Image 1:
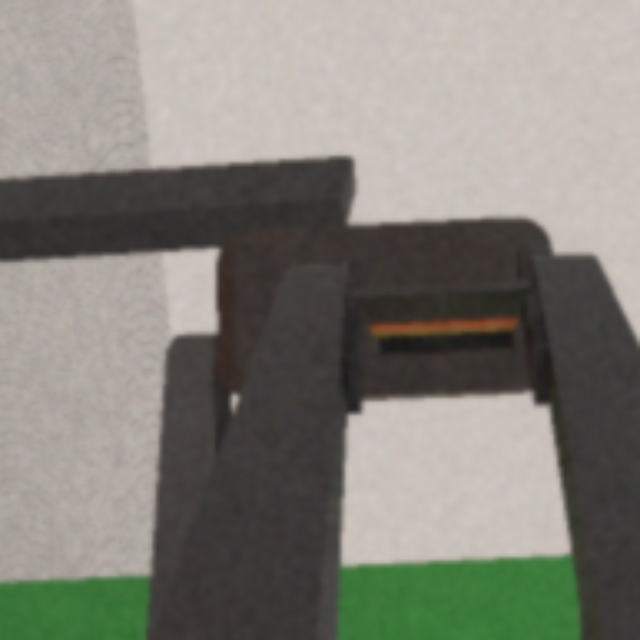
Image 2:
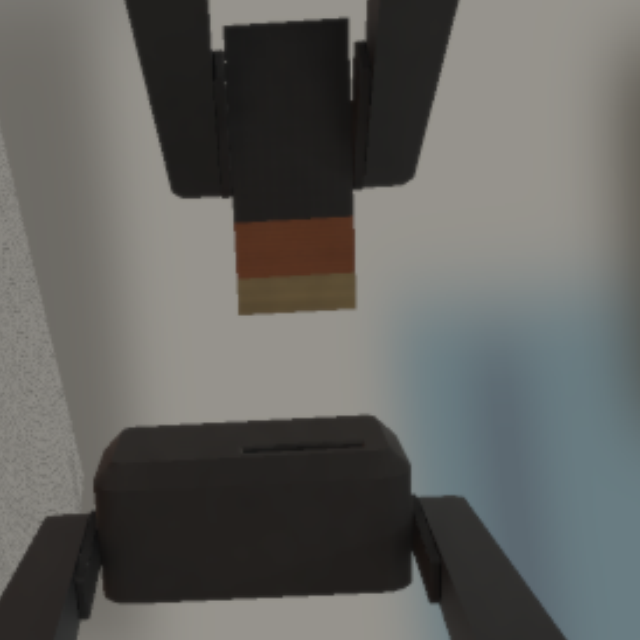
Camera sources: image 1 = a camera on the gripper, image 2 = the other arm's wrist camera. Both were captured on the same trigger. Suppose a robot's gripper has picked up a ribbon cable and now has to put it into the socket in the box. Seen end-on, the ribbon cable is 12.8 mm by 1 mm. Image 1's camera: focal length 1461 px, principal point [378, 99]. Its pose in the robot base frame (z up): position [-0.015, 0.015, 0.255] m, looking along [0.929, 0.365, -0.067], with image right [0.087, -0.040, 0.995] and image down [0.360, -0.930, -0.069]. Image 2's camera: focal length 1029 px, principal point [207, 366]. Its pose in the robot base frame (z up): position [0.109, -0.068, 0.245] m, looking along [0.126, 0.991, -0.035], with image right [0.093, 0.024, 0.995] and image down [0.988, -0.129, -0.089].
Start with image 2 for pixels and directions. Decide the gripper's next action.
It's lined up and straight, so guide it straight in.
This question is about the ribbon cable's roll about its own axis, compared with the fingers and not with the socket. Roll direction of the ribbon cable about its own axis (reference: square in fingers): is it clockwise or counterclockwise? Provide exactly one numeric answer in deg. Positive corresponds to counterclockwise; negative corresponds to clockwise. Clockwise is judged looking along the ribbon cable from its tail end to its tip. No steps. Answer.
0
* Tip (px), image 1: [443, 327]
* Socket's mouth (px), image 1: [444, 341]
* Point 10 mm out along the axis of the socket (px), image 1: [444, 332]
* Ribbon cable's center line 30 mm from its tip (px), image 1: [441, 288]
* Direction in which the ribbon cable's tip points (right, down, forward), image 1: [0.05, 0.25, 0.97]
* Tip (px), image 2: [297, 311]
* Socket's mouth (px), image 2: [302, 446]
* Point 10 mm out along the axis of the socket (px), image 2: [299, 360]
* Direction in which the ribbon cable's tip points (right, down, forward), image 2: [0.06, 0.97, 0.25]
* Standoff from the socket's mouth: 16 mm
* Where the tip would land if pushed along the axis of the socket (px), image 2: [302, 446]
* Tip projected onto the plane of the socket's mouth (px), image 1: [444, 341]
